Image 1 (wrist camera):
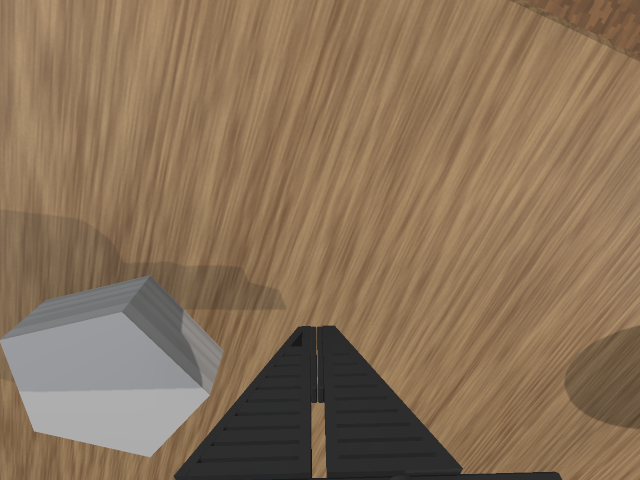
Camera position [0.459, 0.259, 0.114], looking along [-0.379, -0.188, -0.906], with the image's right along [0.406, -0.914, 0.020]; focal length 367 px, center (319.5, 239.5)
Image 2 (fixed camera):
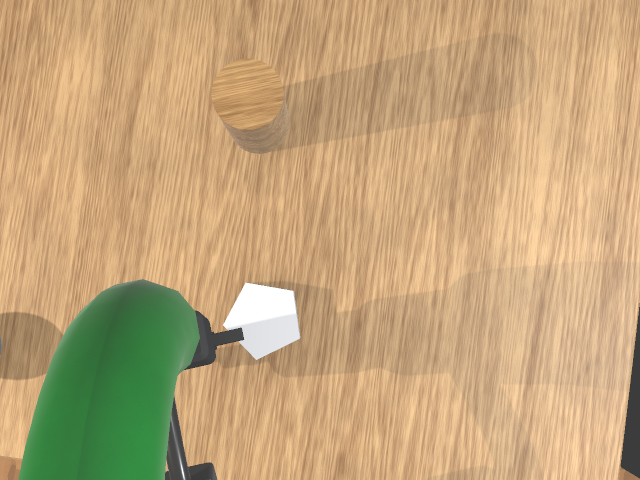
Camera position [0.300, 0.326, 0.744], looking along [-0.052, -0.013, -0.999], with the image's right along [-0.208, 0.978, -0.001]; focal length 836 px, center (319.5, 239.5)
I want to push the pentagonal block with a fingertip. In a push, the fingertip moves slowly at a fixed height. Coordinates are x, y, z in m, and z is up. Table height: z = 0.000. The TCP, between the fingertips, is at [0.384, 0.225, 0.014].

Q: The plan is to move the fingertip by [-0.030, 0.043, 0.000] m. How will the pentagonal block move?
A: It slides along with almost no turn.
